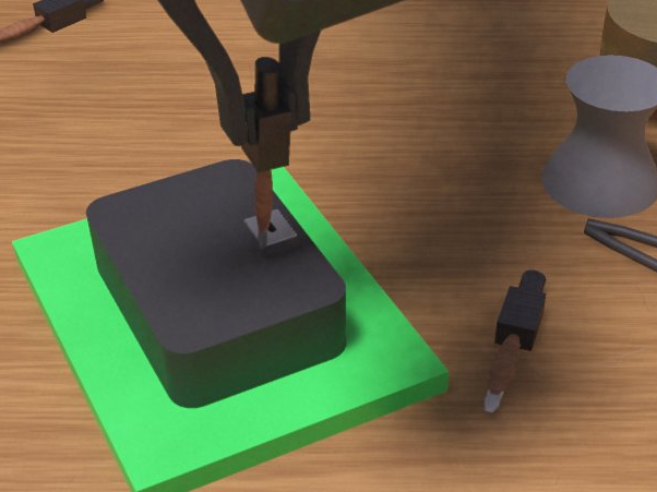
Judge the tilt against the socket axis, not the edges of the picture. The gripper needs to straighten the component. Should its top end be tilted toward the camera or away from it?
away
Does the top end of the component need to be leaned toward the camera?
No
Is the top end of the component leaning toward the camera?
Yes
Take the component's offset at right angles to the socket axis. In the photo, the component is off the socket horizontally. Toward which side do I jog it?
The right side
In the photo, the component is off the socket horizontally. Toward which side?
The left side
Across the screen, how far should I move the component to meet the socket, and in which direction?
3 mm to the right
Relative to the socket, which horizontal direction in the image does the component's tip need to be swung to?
Right
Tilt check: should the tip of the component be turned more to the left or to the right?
right
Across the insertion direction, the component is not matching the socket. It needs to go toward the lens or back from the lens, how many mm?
Back from the lens, 11 mm.
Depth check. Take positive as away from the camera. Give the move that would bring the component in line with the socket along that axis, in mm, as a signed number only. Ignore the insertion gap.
+11
